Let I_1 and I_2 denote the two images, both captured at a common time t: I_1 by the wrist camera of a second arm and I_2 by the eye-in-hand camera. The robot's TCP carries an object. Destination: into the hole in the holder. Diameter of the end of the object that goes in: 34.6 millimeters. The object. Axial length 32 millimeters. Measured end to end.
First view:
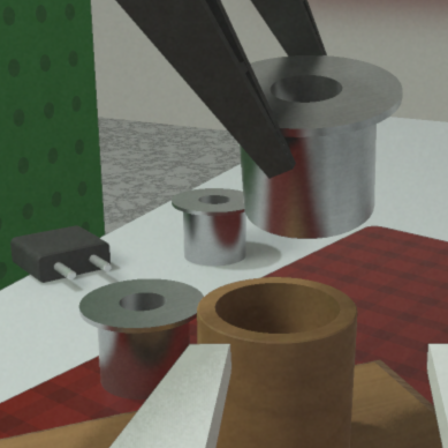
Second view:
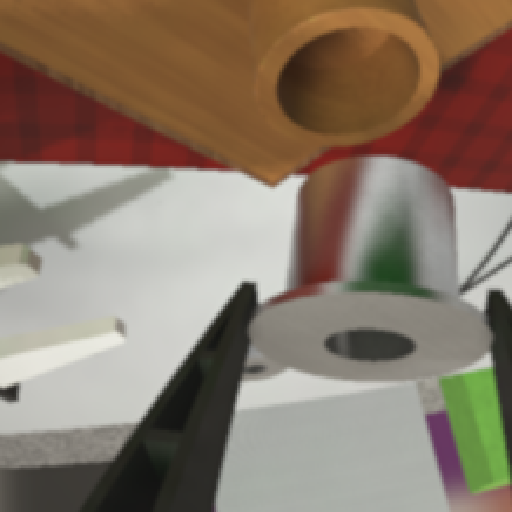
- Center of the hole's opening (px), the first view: [277, 306]
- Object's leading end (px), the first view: [309, 204]
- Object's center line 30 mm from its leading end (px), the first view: [306, 97]
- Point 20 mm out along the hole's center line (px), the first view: [279, 239]
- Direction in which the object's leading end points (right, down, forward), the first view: [0.01, 0.83, 0.56]
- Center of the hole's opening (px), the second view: [349, 85]
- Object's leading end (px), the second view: [375, 207]
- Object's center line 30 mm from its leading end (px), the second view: [370, 334]
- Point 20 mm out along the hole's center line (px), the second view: [365, 146]
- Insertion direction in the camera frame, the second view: [-0.23, -0.85, 0.48]
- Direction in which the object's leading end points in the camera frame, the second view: [0.01, -0.86, 0.50]
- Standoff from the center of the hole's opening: 30.7 mm
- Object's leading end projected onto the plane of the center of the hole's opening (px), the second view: [349, 109]
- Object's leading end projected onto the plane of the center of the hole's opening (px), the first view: [306, 309]

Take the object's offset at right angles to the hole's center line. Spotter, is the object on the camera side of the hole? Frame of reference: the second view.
No

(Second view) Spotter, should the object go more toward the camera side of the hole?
Yes

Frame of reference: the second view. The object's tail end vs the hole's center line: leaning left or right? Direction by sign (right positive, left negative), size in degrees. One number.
-14

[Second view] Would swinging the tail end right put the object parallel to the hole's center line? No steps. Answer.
Yes

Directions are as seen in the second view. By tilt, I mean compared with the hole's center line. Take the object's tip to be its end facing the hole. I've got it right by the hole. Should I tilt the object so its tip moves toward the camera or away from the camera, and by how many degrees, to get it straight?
Tip toward the camera, 2°

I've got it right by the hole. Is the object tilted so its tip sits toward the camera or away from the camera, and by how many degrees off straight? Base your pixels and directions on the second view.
Tip away from the camera, 2°

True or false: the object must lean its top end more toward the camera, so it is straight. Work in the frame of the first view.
False

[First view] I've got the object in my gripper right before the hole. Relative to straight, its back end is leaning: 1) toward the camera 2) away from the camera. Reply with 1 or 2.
1
